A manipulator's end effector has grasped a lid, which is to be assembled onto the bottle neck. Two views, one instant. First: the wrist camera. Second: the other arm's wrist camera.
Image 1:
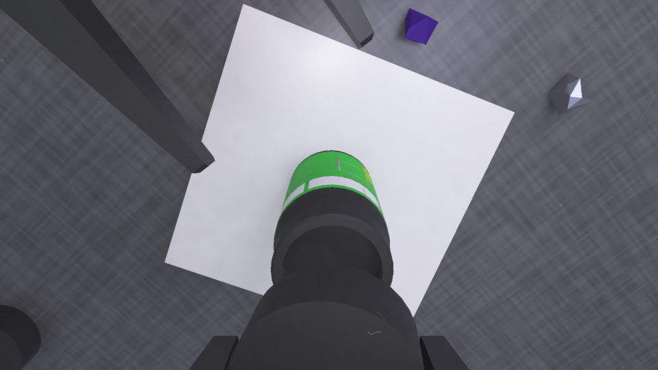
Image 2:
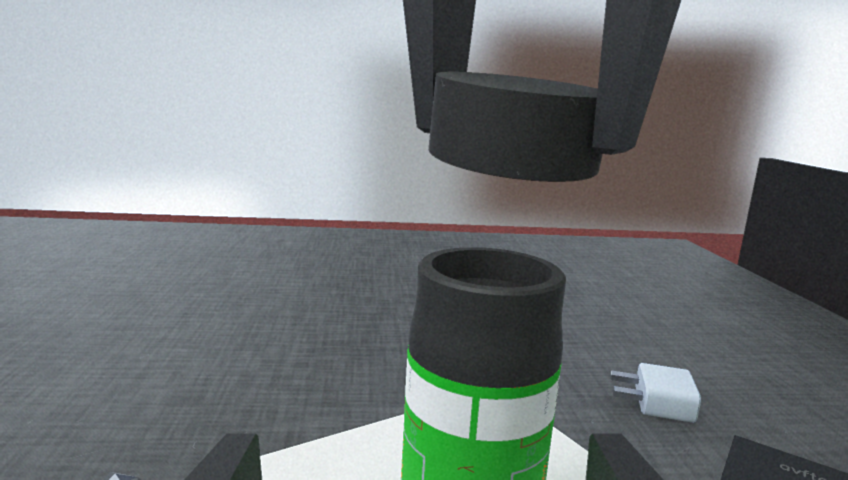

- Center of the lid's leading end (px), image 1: x=332, y=343
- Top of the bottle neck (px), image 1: x=332, y=272
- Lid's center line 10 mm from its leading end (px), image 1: x=329, y=364
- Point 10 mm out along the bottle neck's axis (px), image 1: x=332, y=286
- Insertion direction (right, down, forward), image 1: [0.00, -0.28, 0.96]
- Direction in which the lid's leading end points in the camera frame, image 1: [0.09, -0.23, 0.97]
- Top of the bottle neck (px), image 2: x=491, y=266
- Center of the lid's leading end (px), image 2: x=512, y=158
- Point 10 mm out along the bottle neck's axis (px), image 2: x=494, y=235
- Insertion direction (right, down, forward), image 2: [-0.06, 0.96, 0.26]
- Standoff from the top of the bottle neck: 32.6 mm
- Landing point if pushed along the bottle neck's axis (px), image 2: x=502, y=262
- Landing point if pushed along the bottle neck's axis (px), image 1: x=332, y=288
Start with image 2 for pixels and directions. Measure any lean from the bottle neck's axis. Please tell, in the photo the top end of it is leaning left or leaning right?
right
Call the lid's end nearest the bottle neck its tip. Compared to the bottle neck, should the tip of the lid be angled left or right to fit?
Right.
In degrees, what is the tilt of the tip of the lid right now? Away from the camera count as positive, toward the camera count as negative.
+5.3°
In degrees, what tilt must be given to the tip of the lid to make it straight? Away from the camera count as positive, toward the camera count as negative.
-5.3°
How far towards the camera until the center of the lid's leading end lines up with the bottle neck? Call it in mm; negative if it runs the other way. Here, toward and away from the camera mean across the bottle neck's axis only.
+5.7
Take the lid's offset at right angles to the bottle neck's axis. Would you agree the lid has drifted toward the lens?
No
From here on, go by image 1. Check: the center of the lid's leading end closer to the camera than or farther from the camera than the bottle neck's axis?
Farther
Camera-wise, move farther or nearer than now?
Nearer
